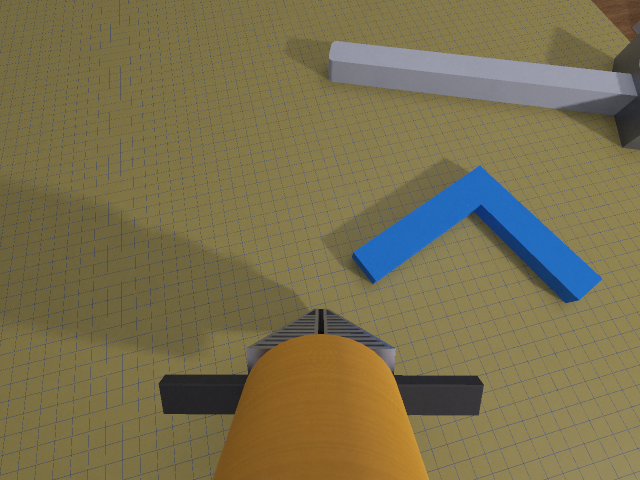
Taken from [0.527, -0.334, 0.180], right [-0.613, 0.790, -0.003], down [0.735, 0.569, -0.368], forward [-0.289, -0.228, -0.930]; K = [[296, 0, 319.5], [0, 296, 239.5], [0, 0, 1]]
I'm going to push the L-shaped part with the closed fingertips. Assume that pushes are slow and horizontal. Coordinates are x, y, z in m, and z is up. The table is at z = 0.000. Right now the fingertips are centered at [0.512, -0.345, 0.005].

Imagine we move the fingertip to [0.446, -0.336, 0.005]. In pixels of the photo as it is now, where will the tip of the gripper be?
[396, 243]

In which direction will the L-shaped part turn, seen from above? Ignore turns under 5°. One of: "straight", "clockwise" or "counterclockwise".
clockwise

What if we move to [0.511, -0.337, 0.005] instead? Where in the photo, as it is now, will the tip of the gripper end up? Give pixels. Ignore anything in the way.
[333, 329]

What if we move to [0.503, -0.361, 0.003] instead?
[310, 292]

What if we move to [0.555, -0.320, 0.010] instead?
[308, 423]

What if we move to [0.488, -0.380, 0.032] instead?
[297, 238]
